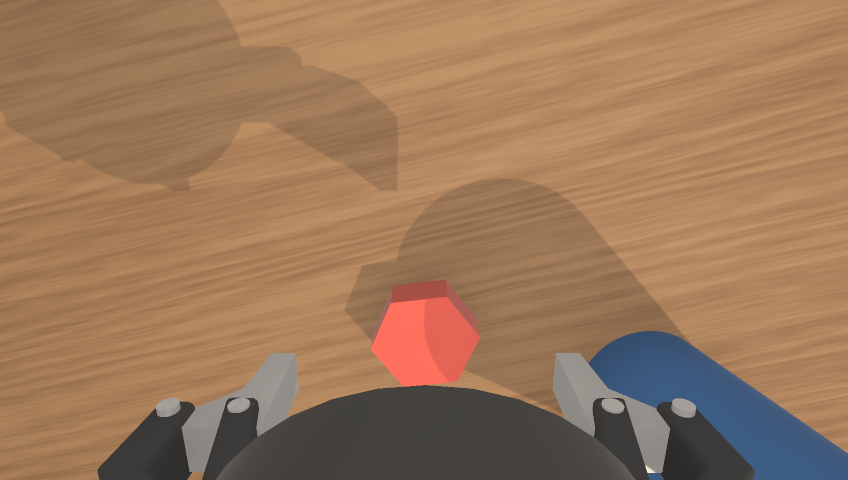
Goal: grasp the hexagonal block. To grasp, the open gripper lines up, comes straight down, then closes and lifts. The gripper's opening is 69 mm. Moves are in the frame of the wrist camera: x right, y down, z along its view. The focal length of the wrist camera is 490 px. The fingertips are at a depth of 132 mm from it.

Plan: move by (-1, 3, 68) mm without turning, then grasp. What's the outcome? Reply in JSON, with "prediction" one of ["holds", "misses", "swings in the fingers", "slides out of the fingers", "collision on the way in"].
{"prediction": "holds"}
